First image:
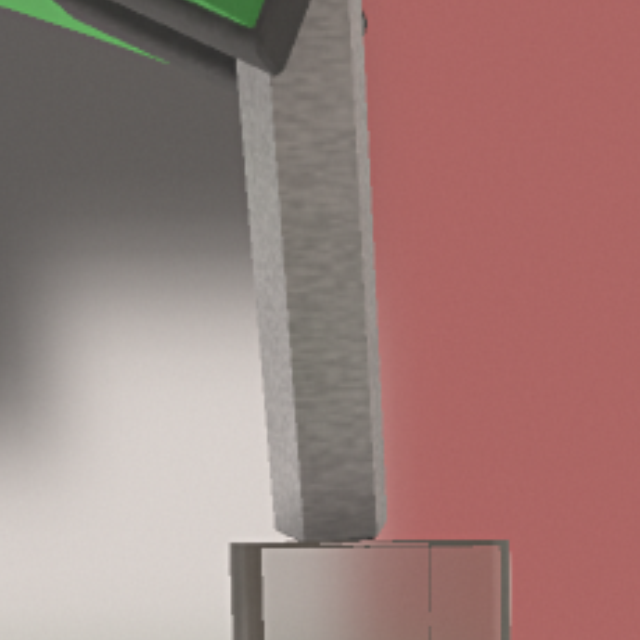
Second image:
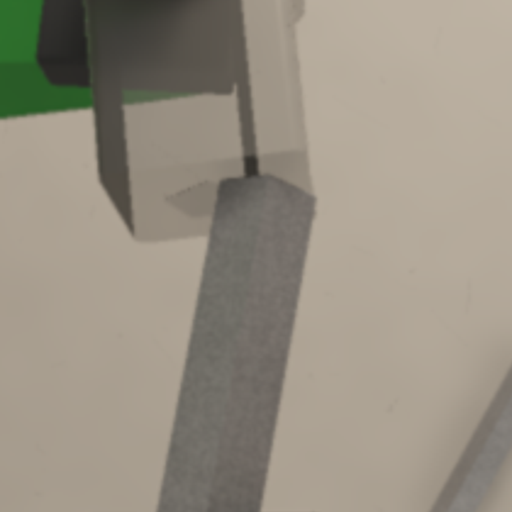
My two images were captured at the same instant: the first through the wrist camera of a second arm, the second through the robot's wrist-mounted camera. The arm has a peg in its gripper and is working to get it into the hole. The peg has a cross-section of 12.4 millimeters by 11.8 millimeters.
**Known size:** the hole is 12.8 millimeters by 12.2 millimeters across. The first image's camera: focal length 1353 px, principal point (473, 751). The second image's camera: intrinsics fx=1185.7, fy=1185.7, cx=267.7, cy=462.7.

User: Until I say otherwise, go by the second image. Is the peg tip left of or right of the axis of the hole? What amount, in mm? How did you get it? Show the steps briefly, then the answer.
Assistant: Tip at (268, 192), hole at (214, 200)
Gap along the axis ≈ 1.6 mm
Pushed straight in, it lands at (267, 180)
Its miss has a component of 54.4 px right
Scale that way ≈ 7.67 px/mm
Offset = 54.4 / 7.67 = 7.1 mm
Answer: Right, 7.1 mm
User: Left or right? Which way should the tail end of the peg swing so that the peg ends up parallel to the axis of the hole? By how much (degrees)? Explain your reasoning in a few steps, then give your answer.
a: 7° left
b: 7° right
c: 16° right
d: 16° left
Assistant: Tip at (268, 192)
30 mm back along its center line: (226, 420)
If it were straight, that would be at (291, 422)
The difference has a component of 64.9 px left
At about 8.04 px/mm, that's 64.9 / 8.04 = 8.1 mm
Its tail end leans asin(8.1 / 30) = 16° that way, so its tip points right
Answer: c
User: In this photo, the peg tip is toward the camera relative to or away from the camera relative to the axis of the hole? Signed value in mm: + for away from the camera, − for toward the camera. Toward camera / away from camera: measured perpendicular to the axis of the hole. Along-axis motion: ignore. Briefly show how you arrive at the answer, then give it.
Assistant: The second image: tip at (268, 192), hole at (214, 200)
The first image: tip at (334, 531), hole at (375, 544)
Let g be the gap along the axis, d the offset away from the second image's camera, and s the offset to the right in the second image
s ≈ 7.1 mm
In the second image it looks -0.4 mm out along the axis: 0.93 g + 0.36 d - 0.01 s = -0.4
In the first image it looks -4.5 mm across the axis (right is positive): 0.99 d + 0.13 s = -4.5
Solving: g = 1.8 mm, d = -5.5 mm
Answer: -5.5
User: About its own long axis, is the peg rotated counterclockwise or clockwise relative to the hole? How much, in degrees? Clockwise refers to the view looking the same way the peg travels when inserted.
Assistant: Clockwise, 6°
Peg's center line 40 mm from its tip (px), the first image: (307, 126)
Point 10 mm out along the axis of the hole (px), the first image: (373, 445)
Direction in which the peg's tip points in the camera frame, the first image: [0.02, 0.92, 0.39]
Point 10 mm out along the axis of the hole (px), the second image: (221, 273)
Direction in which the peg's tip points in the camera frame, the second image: [0.17, -0.98, 0.13]
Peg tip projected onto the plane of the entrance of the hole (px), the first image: (334, 546)
